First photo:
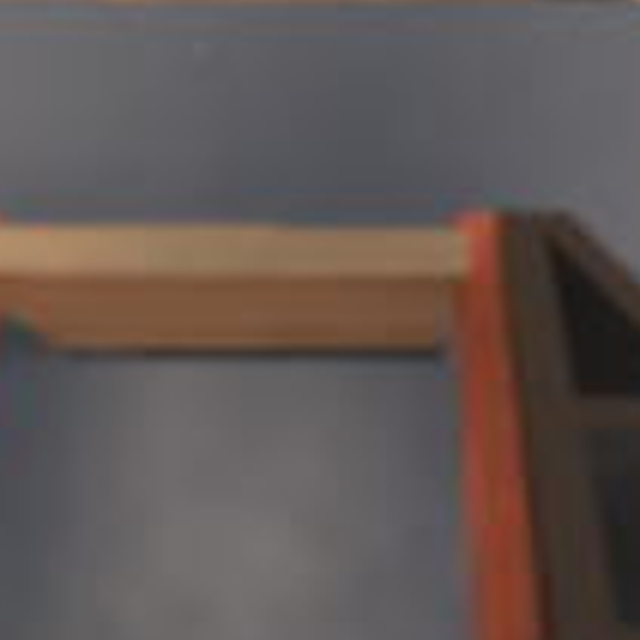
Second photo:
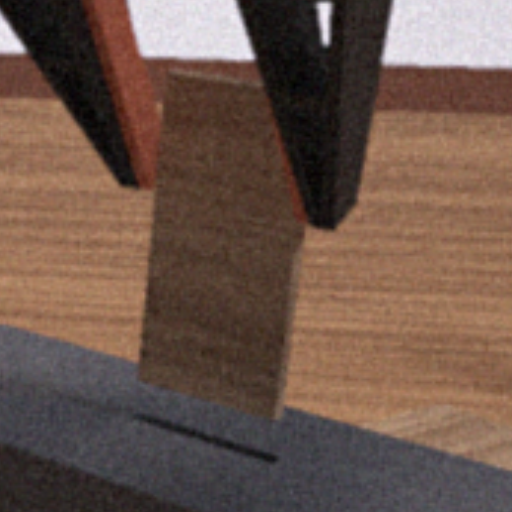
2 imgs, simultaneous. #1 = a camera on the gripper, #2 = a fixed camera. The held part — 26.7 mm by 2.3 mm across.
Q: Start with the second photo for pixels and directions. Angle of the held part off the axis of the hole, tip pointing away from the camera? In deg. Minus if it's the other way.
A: 0

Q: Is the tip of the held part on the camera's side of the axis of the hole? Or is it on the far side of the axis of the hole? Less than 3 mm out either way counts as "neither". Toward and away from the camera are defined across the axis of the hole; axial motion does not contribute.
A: neither

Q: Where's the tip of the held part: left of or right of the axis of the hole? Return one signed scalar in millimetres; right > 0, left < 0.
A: -0.1
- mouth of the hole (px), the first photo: (254, 334)
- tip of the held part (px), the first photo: (250, 329)
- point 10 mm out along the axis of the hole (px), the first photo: (248, 322)
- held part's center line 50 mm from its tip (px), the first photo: (208, 257)
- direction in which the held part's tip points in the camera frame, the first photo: [0.00, 0.30, 0.95]
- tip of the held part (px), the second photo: (207, 399)
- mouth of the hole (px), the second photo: (203, 437)
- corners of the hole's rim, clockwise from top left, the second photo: (129, 418), (140, 413), (282, 457), (271, 462)
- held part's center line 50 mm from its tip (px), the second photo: (239, 102)
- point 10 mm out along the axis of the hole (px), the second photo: (210, 381)
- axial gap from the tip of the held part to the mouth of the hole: 6.9 mm
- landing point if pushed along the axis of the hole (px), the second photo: (203, 437)
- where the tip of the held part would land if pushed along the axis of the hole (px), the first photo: (254, 337)
